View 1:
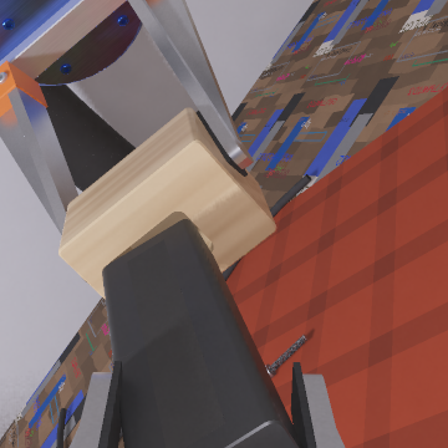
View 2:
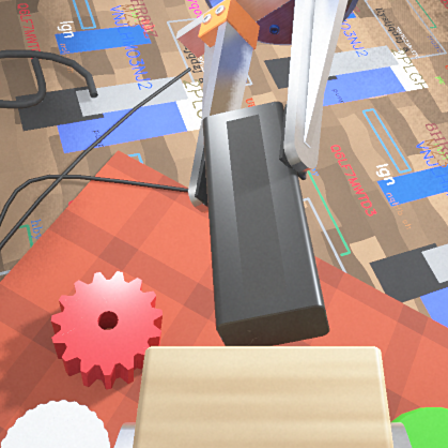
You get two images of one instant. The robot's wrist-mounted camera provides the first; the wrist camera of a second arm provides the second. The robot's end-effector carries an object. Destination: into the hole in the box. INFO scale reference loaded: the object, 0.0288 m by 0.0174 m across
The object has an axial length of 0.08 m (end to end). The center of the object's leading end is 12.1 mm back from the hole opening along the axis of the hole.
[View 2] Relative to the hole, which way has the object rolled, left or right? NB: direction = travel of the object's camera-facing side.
Left
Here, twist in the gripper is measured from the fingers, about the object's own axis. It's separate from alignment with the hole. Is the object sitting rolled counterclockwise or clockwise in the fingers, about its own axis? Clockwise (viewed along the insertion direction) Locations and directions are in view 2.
Counterclockwise
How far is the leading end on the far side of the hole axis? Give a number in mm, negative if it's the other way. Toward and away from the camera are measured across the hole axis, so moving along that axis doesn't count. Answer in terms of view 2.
-4.1
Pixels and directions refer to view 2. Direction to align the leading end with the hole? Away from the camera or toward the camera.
Away
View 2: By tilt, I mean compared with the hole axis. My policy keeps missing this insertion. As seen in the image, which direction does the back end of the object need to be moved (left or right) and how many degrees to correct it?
Right, 6.5 degrees
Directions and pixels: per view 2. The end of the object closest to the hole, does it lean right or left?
It leans right.
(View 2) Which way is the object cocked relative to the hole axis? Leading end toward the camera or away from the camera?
Toward
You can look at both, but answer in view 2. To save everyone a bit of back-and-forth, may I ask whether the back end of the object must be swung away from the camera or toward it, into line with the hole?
Toward
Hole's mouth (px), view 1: [160, 258]
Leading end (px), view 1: [159, 266]
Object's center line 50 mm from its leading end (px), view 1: [193, 381]
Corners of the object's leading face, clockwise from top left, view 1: [98, 269], [188, 215], [217, 262], [130, 315]
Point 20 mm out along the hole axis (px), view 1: [163, 296]
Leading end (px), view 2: [274, 330]
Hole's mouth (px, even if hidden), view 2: [283, 381]
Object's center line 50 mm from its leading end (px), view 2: [255, 189]
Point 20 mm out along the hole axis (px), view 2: [282, 311]
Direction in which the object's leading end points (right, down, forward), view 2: [0.11, 0.74, -0.66]
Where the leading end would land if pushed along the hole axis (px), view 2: [275, 375]
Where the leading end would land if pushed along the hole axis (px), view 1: [157, 244]
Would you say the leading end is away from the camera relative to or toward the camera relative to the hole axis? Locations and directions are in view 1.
Toward
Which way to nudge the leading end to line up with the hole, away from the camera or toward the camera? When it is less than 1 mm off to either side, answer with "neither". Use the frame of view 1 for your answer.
Away
